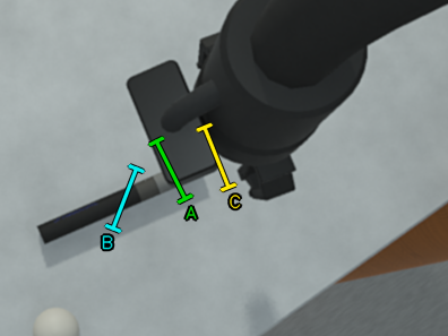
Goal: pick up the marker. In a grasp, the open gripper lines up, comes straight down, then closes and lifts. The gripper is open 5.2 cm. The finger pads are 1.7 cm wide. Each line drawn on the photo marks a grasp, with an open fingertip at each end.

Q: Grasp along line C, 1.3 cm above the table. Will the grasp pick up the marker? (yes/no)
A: no
